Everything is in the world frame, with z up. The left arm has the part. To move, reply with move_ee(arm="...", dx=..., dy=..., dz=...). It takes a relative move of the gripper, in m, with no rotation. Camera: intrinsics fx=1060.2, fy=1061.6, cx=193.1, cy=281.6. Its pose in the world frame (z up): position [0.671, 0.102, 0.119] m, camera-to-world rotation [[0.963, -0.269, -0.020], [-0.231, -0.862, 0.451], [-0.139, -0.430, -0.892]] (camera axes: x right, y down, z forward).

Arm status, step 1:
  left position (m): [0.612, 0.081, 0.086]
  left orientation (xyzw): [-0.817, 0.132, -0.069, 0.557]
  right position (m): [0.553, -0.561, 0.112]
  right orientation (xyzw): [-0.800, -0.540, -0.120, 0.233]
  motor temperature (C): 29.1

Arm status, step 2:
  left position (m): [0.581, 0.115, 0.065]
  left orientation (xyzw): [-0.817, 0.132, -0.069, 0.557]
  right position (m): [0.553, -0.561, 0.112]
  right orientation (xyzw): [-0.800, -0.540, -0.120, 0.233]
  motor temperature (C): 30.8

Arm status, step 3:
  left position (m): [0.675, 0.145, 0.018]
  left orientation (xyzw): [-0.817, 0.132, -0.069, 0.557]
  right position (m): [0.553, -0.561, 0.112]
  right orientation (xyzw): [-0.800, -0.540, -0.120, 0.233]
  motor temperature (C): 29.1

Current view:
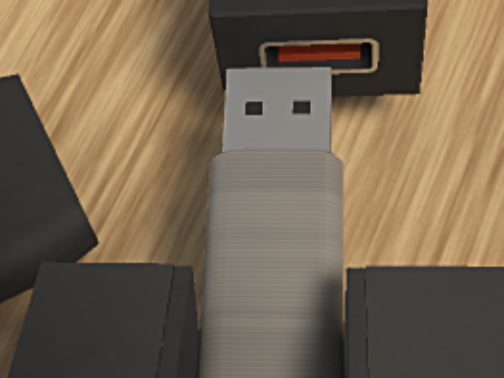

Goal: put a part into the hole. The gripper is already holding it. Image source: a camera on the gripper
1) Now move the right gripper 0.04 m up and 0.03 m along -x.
move_ee(arm="right", dx=-0.030, dy=0.000, dz=0.040)
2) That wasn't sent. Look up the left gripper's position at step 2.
[0.581, 0.115, 0.065]
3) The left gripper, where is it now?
[0.675, 0.145, 0.018]
